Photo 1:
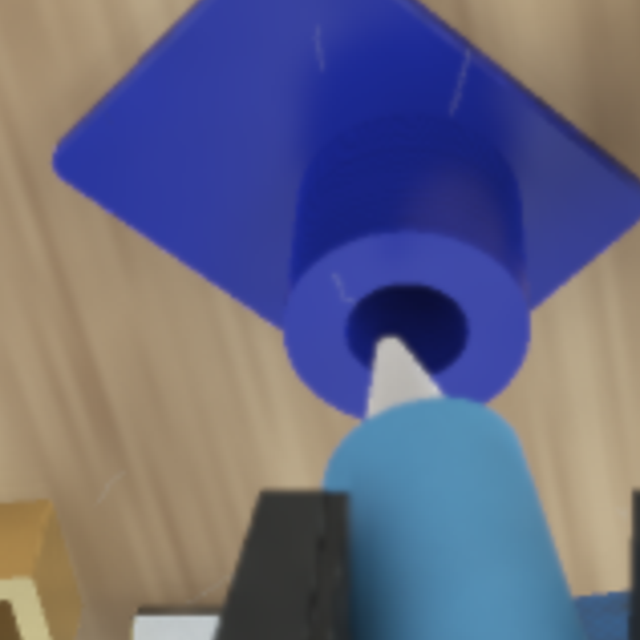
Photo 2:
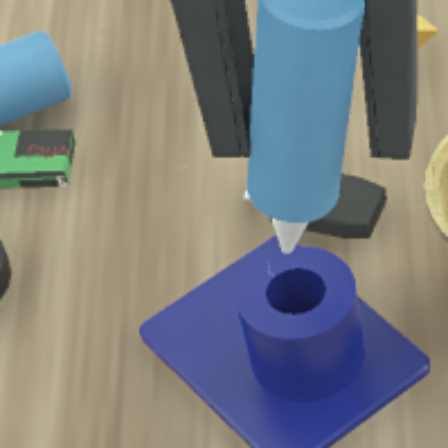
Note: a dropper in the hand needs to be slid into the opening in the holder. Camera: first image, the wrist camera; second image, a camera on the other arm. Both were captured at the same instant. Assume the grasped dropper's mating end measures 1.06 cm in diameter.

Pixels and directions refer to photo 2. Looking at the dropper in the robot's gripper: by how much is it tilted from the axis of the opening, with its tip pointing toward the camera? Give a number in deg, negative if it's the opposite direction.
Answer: -3

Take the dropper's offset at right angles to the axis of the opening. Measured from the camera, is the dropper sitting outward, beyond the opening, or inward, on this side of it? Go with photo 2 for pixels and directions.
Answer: Outward

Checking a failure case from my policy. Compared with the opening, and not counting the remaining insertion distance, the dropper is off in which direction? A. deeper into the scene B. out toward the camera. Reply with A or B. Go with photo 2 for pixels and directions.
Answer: A
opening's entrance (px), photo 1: [407, 332]
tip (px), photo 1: [389, 347]
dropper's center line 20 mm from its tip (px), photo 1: [430, 503]
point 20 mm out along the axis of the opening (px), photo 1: [404, 482]
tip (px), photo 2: [287, 249]
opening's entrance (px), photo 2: [295, 291]
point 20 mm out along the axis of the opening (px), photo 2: [282, 220]
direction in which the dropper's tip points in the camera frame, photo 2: [-0.15, 0.55, 0.82]
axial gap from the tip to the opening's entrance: 7 mm
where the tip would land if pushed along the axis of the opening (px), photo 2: [291, 274]
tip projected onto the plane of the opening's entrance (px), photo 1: [390, 297]
